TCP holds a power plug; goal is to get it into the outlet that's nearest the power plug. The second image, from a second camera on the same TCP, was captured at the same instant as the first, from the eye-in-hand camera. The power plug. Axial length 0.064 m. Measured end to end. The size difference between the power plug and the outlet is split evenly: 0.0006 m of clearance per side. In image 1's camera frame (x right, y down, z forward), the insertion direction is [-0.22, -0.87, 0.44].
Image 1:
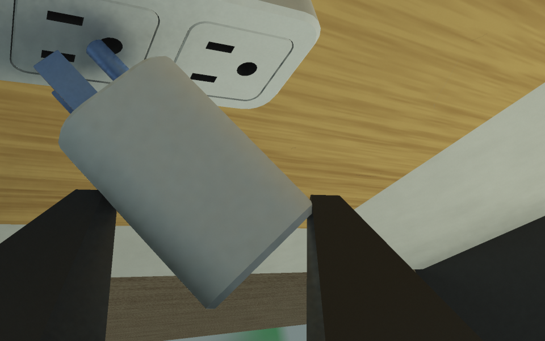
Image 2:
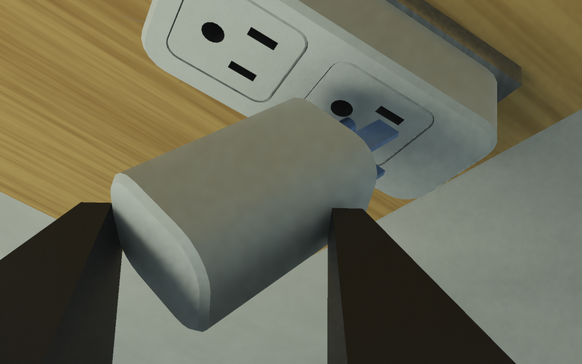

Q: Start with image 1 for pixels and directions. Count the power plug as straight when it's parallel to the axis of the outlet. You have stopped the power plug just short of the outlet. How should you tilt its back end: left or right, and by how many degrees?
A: Left, 35°

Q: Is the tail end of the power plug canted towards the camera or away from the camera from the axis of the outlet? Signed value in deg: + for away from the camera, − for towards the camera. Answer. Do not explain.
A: 3

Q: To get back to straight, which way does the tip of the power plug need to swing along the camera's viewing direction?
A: Away from the camera

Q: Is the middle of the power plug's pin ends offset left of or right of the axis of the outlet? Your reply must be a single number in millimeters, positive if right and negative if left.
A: -3

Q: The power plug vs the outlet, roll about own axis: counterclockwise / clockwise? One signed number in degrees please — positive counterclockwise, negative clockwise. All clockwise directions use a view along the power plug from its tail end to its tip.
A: 26

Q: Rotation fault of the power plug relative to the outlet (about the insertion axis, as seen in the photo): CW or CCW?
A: CCW
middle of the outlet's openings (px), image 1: (84, 42)
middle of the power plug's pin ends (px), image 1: (72, 60)
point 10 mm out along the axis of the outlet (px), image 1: (86, 74)
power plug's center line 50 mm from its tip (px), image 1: (218, 213)
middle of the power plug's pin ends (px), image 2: (367, 136)
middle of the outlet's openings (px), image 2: (359, 119)
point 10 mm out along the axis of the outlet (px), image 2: (353, 146)
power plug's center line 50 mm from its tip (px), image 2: (214, 222)
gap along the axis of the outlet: 5 mm
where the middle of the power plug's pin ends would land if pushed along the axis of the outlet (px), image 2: (370, 122)
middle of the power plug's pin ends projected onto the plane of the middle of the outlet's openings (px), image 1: (72, 42)
